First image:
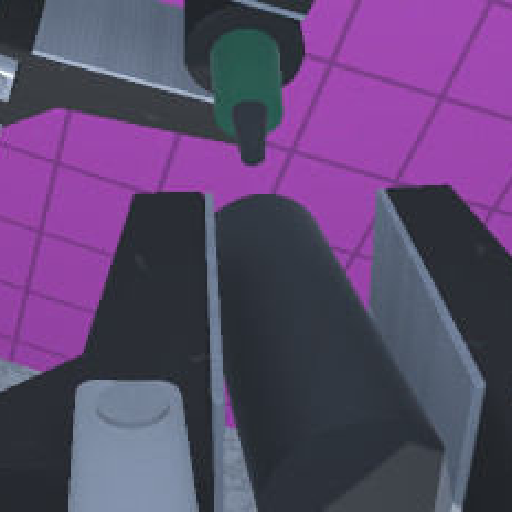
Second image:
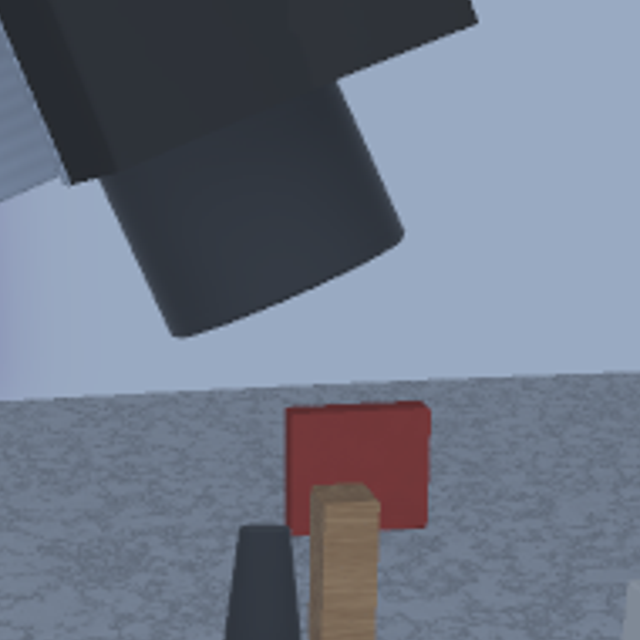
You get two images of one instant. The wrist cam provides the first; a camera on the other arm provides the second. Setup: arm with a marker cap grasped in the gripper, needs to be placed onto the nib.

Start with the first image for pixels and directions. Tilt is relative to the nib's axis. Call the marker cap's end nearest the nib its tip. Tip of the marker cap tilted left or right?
Left
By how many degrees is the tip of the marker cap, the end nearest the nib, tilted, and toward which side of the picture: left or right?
8° to the left
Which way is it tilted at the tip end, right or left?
left
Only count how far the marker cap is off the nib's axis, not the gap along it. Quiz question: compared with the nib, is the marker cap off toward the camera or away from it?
Away from it
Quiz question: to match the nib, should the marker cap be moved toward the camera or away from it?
Toward it
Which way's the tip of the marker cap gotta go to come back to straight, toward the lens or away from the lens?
Toward
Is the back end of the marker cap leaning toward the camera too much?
Yes
